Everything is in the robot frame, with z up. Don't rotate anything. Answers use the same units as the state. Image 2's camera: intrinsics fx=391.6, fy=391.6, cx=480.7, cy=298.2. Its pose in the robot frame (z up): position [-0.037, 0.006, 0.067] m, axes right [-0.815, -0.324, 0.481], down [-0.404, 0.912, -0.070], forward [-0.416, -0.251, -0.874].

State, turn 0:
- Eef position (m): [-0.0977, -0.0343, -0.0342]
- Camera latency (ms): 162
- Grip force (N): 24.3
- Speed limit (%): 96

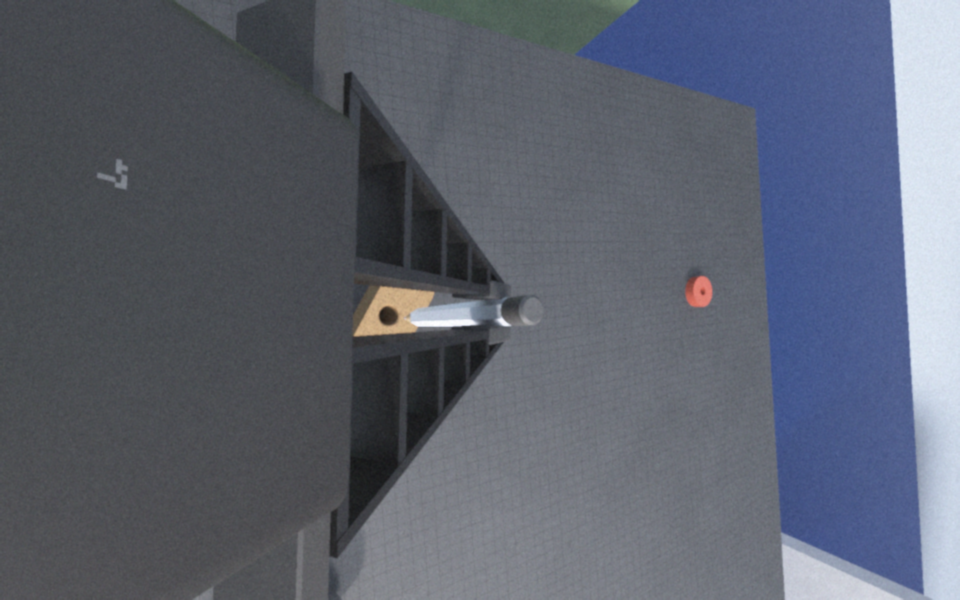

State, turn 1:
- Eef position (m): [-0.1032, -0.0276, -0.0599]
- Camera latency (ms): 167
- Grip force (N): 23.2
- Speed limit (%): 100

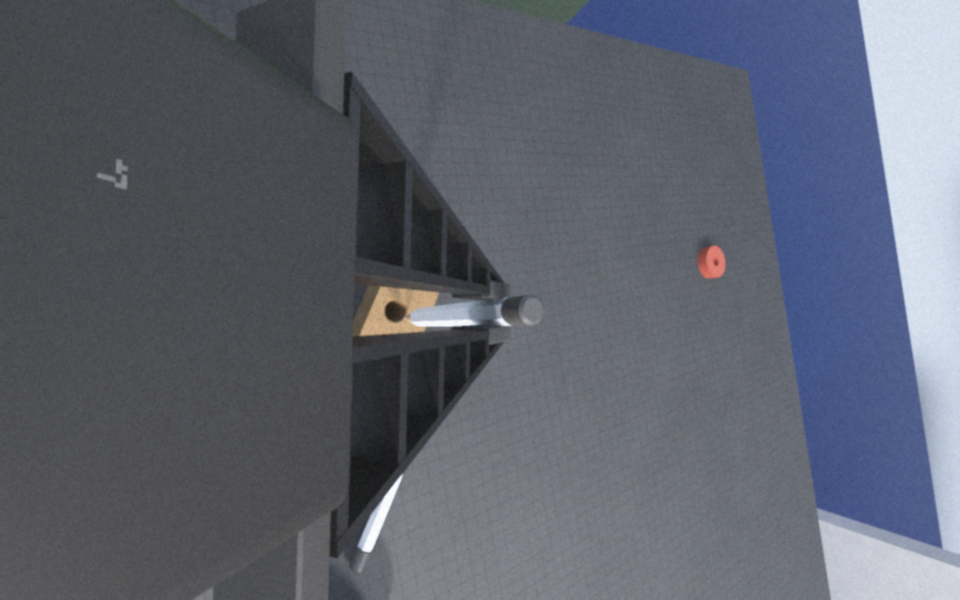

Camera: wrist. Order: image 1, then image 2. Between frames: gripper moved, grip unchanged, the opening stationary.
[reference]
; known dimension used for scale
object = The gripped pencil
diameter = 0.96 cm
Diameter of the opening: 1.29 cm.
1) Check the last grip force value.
23.2 N
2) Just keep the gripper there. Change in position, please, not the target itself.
[0.0000, 0.0000, 0.0000]
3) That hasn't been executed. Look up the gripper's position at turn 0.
[-0.0977, -0.0343, -0.0342]
